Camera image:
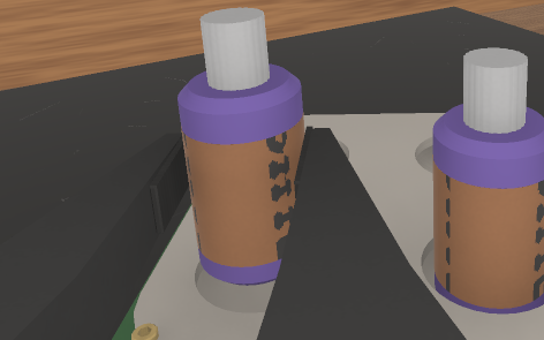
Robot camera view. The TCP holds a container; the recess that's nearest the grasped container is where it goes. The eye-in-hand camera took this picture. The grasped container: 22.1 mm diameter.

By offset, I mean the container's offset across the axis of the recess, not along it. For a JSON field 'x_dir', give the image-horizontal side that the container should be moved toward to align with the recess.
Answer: right
